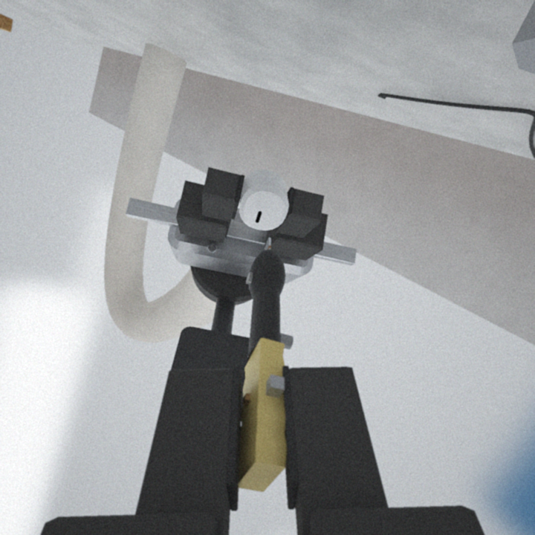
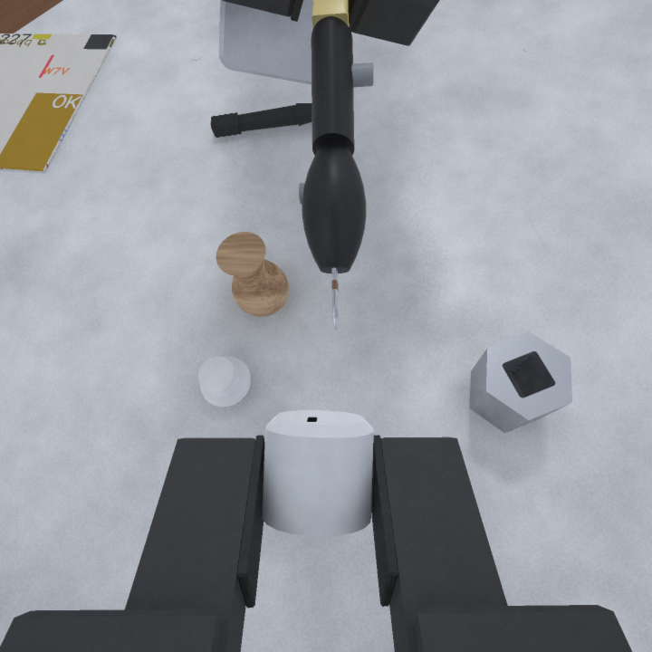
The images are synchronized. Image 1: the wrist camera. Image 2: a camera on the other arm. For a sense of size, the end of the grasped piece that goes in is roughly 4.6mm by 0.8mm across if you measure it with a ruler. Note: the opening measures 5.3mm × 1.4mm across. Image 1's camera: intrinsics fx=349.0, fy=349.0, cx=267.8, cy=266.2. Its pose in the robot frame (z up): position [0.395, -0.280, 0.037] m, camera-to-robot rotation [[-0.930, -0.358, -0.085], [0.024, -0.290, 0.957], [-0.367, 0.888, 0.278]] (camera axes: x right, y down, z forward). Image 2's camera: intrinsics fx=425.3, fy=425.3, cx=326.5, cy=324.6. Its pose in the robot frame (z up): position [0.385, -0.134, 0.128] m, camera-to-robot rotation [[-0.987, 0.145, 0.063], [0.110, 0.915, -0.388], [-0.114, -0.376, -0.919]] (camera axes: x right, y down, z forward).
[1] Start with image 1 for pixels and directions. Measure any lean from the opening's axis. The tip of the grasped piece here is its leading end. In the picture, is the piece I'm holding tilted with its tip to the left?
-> No

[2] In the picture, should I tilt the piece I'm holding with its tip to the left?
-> Yes
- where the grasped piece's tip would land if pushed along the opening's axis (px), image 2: (332,420)

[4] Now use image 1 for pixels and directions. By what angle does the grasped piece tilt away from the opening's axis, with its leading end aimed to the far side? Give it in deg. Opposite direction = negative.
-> 1

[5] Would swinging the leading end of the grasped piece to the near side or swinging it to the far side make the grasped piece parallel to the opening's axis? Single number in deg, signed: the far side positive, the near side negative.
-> -1
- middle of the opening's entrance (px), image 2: (312,419)
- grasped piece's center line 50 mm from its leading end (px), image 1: (264,355)

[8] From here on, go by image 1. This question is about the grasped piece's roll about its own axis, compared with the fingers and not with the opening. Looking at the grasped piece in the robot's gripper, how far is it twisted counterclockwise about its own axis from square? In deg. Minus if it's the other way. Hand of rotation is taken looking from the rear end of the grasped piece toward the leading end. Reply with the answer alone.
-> -20
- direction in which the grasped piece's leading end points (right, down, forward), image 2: [0.01, 1.00, -0.06]

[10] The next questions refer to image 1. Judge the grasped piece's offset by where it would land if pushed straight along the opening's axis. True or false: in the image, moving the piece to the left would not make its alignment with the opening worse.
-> True
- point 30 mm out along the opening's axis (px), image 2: (318,240)
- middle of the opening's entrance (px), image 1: (258,217)
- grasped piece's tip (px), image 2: (335,329)
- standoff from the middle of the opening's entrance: 15.0 mm

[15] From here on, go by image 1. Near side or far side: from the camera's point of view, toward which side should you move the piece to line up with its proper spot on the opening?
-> Near side

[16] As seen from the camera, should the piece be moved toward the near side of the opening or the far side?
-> near
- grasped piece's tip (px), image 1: (268,240)
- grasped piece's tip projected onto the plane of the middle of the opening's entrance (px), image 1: (267,218)
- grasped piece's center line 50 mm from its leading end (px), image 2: (332,44)
